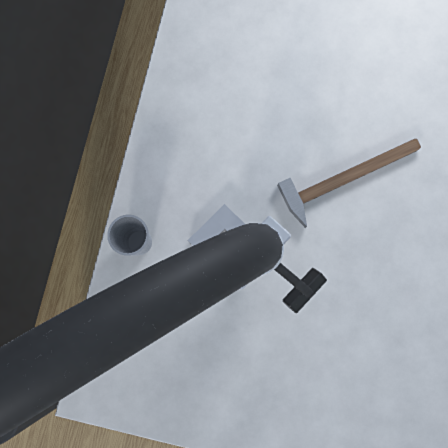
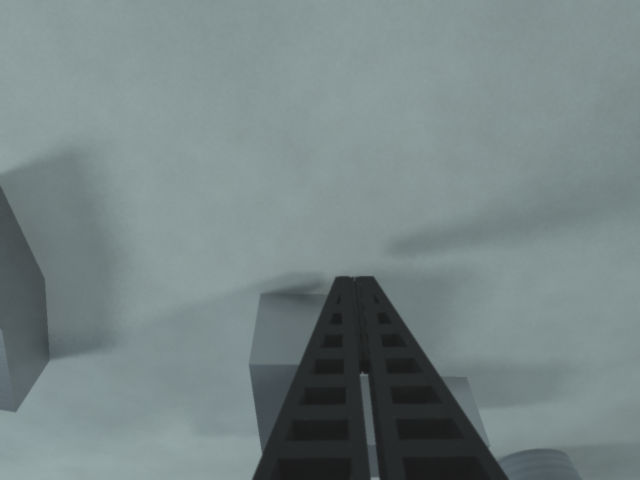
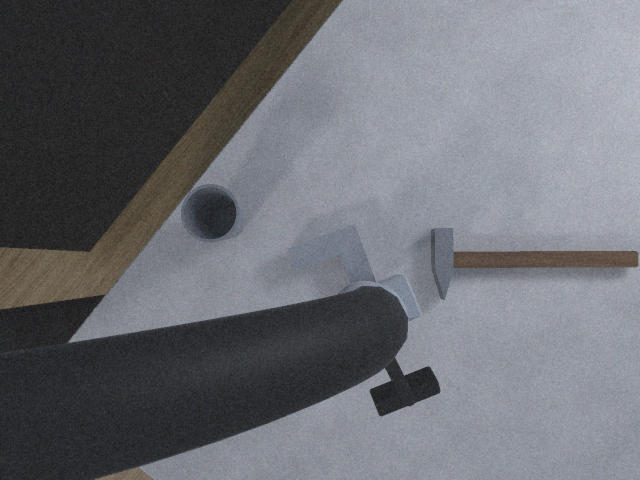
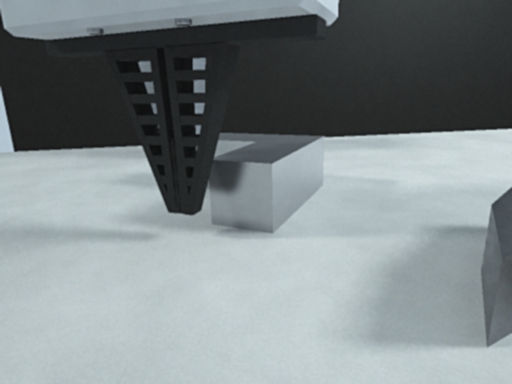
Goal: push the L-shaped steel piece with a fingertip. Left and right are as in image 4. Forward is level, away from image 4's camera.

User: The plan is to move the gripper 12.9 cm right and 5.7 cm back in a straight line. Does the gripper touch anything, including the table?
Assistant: Yes
